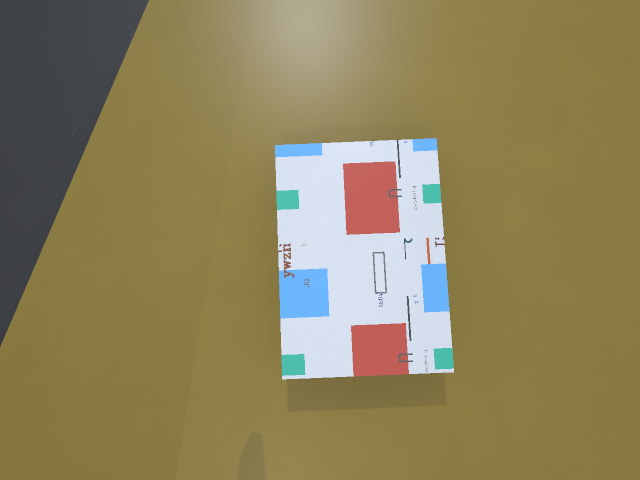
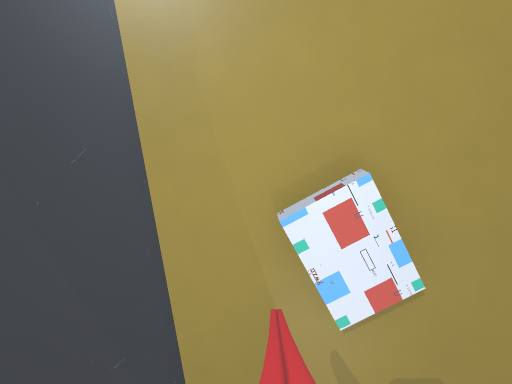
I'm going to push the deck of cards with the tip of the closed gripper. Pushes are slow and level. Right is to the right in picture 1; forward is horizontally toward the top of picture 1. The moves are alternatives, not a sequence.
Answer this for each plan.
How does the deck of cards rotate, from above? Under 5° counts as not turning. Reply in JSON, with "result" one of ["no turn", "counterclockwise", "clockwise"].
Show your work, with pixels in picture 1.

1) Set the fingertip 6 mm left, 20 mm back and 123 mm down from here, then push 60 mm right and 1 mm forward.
Center of mass: (359, 256)
Path: (236, 194) to (369, 192)
Looking along the push, its line passes 29 mm left of the center of mass.
Pushing on the left turns it clockwise.
Answer: {"result": "clockwise"}

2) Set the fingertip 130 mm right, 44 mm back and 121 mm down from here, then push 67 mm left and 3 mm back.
Center of mass: (359, 256)
Path: (544, 248) to (392, 255)
The line of the push goes through the center of mass.
That leaves almost no lever to turn it.
Answer: {"result": "no turn"}
